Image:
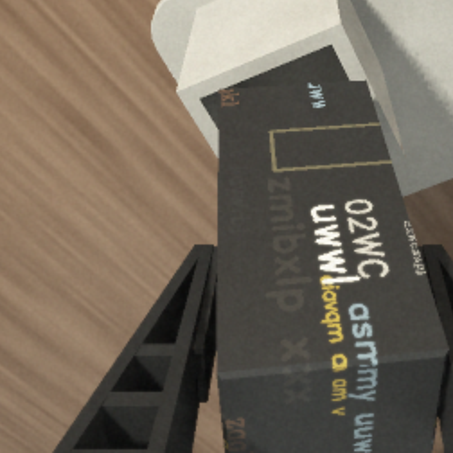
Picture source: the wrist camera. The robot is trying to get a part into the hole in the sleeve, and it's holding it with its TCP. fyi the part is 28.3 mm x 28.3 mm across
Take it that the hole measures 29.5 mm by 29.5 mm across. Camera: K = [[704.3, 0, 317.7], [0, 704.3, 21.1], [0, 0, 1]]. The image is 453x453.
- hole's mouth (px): (295,126)
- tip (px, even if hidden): (293,140)
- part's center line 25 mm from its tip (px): (306,235)
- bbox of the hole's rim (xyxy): [199, 43, 385, 201]
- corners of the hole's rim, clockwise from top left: (199,98), (331,43), (385,153), (262,201)
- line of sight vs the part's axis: 40 degrees
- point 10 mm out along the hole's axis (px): (296,155)
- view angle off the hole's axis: 34 degrees
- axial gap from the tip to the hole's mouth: 6.2 mm
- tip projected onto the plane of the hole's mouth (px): (293,123)
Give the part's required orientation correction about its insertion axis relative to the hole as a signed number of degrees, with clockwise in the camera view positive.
-24°
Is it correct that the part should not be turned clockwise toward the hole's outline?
Yes
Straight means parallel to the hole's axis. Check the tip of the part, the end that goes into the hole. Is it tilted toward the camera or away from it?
Toward the camera
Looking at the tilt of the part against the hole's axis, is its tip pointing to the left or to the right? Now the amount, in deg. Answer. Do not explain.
left, 4 degrees
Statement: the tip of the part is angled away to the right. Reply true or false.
false
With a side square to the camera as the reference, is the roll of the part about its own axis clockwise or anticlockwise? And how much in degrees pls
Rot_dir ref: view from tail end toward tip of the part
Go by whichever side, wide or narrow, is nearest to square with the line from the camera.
clockwise, 5 degrees
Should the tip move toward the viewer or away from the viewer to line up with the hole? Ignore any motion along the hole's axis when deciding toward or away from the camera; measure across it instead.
away
